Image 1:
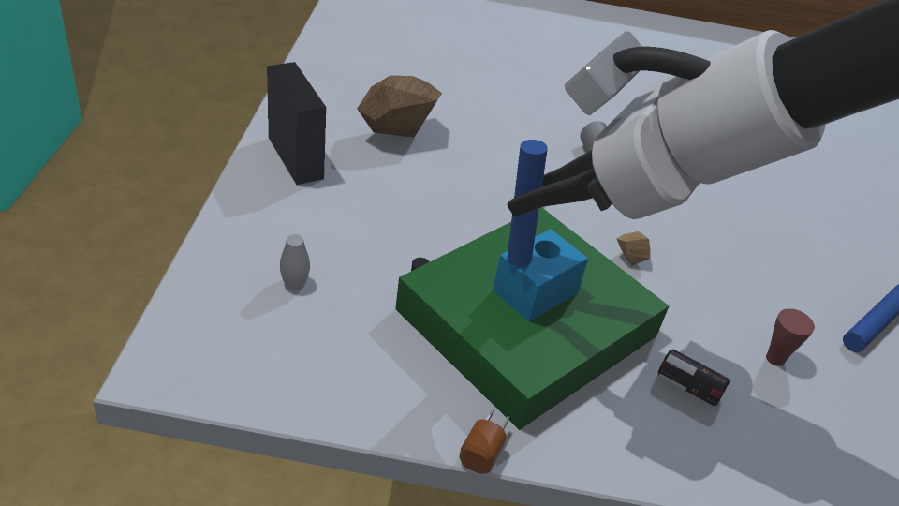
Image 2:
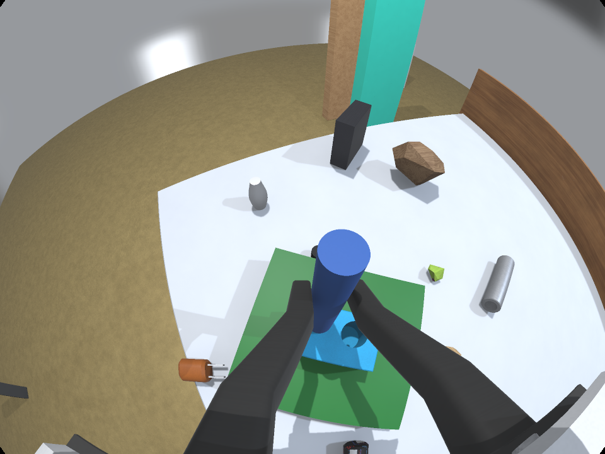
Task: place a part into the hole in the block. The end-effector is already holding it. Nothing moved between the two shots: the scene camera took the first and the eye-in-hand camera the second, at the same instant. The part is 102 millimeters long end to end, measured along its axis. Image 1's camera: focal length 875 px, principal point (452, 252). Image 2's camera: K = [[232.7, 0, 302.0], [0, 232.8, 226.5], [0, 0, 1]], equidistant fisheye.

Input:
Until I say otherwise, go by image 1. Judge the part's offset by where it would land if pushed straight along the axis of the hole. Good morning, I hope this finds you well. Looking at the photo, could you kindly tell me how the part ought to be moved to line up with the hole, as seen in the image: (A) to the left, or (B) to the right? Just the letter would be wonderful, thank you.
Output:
B
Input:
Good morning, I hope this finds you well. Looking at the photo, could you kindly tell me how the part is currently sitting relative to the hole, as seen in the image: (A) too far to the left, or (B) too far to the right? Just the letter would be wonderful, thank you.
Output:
A
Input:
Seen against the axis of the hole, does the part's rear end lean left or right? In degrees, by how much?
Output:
left, 4.7 degrees
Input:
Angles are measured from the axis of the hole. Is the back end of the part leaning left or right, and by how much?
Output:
Left, 4.7°
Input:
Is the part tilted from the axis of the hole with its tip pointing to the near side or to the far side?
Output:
near side
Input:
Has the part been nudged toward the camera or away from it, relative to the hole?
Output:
Toward it
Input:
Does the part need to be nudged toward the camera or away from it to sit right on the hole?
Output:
Away from it
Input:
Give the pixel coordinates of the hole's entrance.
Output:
(547, 249)
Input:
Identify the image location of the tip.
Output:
(519, 258)
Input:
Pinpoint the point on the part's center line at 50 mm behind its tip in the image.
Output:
(526, 206)
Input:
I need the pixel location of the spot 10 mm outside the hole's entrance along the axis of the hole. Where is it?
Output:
(550, 239)
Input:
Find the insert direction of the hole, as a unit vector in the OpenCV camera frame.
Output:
[-0.12, 0.73, 0.67]
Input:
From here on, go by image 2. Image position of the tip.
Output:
(319, 321)
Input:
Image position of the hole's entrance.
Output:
(354, 334)
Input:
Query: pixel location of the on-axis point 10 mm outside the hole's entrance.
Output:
(357, 333)
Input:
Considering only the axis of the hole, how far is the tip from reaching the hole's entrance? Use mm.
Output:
2 mm
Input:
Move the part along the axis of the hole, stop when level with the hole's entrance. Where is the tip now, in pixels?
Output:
(319, 321)
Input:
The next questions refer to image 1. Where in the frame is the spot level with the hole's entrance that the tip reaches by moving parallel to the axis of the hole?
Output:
(519, 260)
